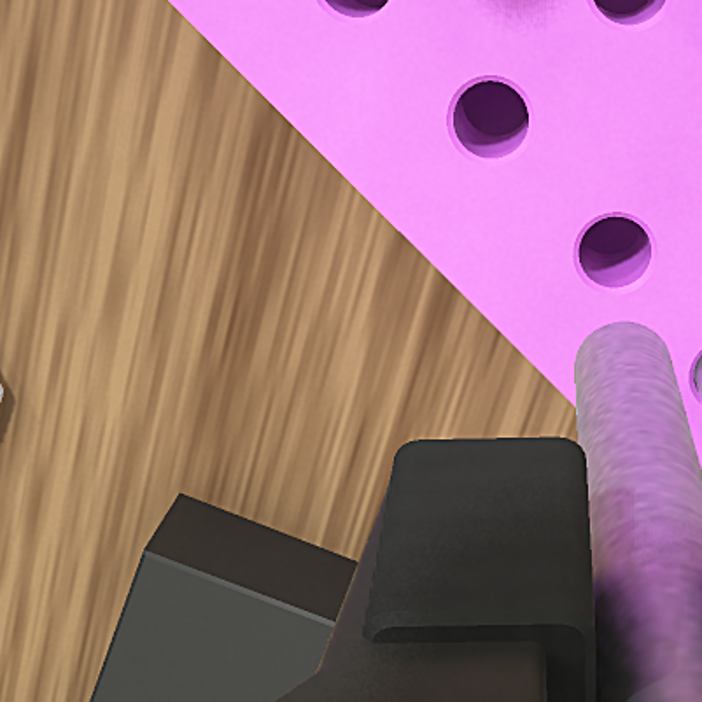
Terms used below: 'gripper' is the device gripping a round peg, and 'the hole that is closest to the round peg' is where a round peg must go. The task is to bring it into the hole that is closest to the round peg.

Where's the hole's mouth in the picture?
(615, 254)
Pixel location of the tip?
(622, 364)
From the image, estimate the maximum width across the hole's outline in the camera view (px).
73
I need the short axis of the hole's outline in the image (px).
70
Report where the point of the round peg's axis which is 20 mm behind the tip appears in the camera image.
(637, 456)
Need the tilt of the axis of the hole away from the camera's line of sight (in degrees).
15
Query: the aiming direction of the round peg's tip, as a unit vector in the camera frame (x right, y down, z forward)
[0.02, -0.41, 0.91]
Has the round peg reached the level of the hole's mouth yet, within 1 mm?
No
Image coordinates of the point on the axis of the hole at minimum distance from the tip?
(639, 377)
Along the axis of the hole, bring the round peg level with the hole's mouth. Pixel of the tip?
(602, 244)
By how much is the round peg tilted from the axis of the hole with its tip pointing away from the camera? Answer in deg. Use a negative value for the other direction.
0
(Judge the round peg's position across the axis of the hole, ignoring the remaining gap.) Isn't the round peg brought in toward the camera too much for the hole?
Yes
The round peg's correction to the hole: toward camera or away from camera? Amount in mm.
Away from camera, 1.5 mm.
